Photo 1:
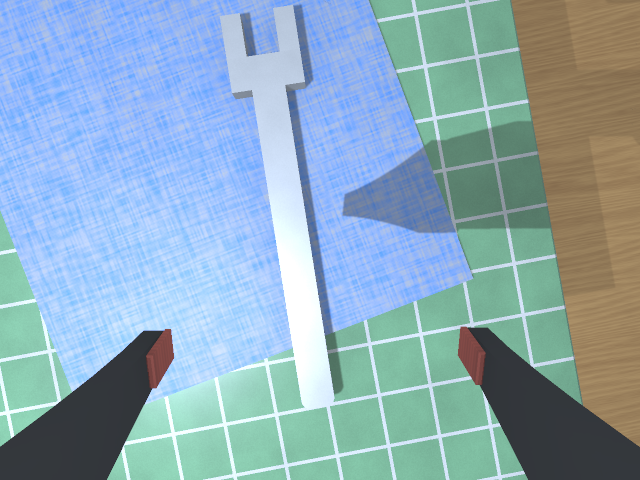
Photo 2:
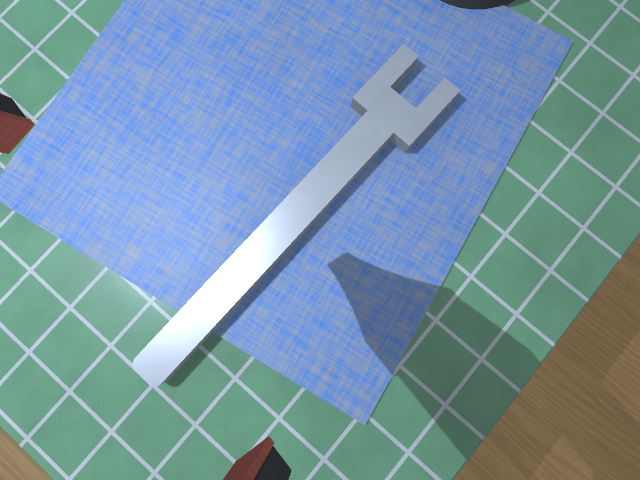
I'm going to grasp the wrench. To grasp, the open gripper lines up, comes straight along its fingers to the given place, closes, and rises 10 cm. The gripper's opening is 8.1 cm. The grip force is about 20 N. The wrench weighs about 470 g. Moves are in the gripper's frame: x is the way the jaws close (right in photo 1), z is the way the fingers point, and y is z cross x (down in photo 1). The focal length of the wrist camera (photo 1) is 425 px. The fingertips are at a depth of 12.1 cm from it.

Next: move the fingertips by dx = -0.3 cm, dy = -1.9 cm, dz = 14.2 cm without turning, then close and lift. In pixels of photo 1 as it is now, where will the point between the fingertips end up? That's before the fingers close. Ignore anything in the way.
(310, 191)

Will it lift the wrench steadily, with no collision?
Yes.

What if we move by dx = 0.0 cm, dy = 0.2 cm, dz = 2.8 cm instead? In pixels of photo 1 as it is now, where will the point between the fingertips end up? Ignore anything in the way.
(316, 305)

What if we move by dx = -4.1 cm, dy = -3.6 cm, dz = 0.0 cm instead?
(157, 218)

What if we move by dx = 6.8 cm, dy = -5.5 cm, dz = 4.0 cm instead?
(516, 135)

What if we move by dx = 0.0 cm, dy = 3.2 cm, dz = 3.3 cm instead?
(316, 374)
